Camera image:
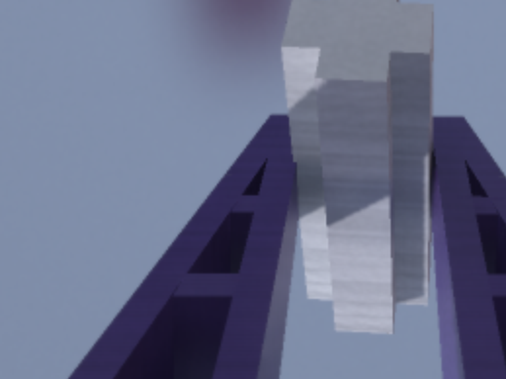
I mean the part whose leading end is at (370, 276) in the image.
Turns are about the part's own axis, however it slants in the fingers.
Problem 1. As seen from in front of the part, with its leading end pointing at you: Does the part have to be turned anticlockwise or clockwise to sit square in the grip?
Clockwise
